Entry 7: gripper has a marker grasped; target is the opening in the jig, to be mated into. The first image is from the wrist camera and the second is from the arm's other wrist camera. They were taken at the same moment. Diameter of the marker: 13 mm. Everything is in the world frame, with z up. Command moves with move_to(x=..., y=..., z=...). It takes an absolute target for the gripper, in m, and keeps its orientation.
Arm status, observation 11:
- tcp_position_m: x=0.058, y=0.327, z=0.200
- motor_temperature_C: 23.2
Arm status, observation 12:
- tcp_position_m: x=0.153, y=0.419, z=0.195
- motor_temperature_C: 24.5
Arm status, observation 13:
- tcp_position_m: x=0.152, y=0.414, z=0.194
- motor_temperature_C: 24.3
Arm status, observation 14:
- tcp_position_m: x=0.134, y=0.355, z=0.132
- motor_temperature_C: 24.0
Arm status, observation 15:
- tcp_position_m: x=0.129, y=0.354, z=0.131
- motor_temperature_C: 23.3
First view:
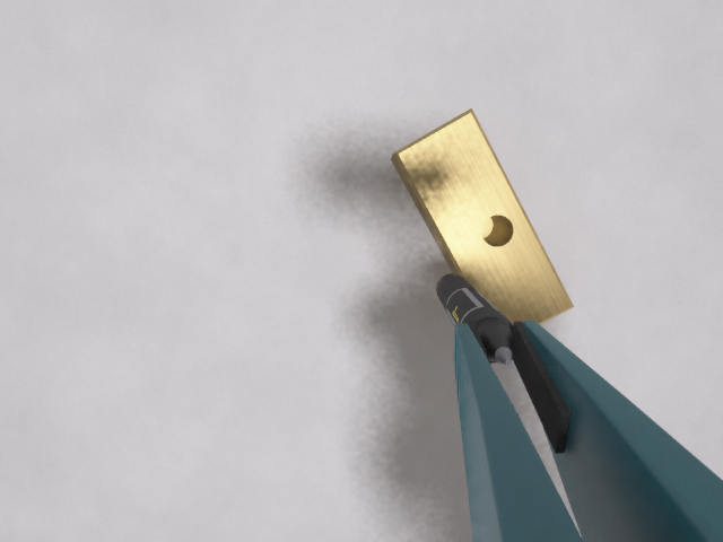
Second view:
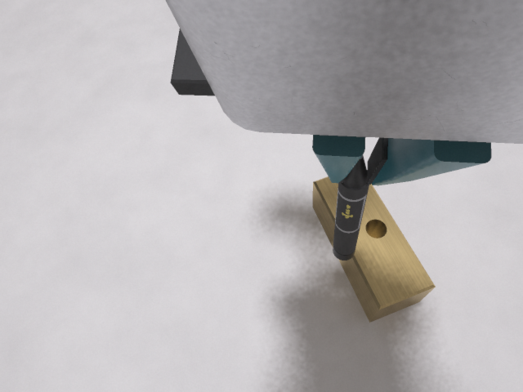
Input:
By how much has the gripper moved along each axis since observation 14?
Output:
x=-0.005, y=-0.001, z=-0.001
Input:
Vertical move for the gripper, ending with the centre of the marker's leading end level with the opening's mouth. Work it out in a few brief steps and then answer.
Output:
Now at x=0.129, y=0.354, z=0.131
Move by x=0.000, y=0.000, z=-0.011
x: 0.129 + 0.000 = 0.129
y: 0.354 + 0.000 = 0.354
z: 0.131 - 0.011 = 0.120
Final answer: move_to(x=0.129, y=0.354, z=0.120)
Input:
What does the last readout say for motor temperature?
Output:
23.3 C
